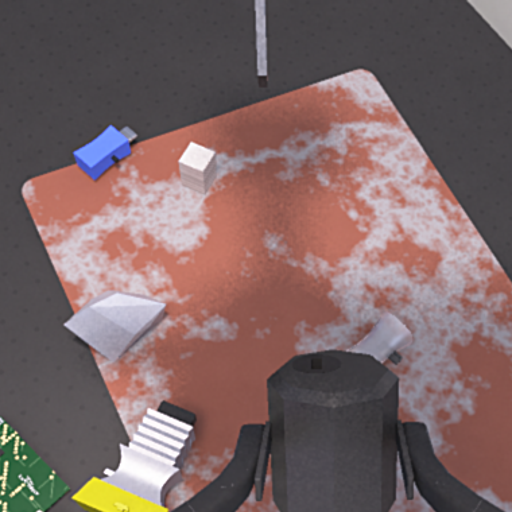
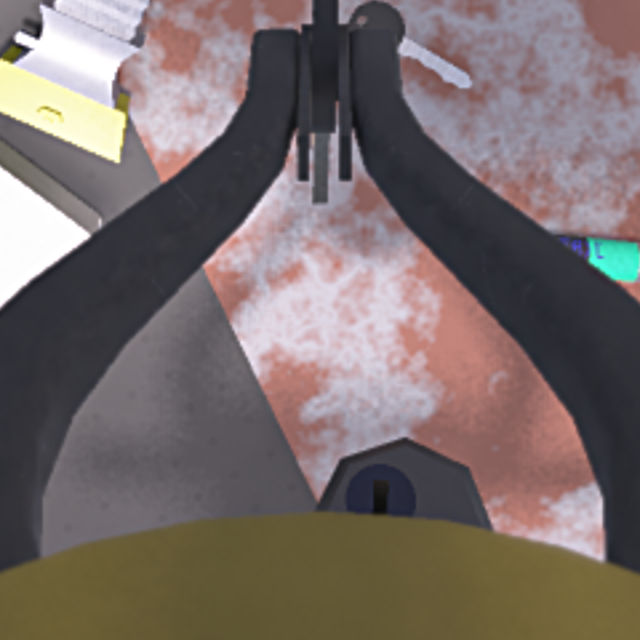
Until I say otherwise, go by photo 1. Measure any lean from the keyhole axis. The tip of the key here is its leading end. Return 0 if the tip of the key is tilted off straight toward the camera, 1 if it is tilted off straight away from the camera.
1
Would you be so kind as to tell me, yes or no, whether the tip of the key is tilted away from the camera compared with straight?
Yes
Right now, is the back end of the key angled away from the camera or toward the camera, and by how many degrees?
Toward the camera, 3 degrees
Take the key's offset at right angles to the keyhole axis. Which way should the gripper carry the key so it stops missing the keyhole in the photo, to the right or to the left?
It should carry it to the right.
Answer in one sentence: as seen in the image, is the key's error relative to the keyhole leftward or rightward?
Its error is leftward.
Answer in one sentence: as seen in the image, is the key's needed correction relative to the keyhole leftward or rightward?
Its needed correction is rightward.
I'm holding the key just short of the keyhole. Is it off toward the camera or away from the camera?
It's off away from the camera.
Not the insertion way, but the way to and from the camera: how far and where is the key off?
24.2 mm too far from the camera
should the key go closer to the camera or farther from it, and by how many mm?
closer to the camera, 24.2 mm
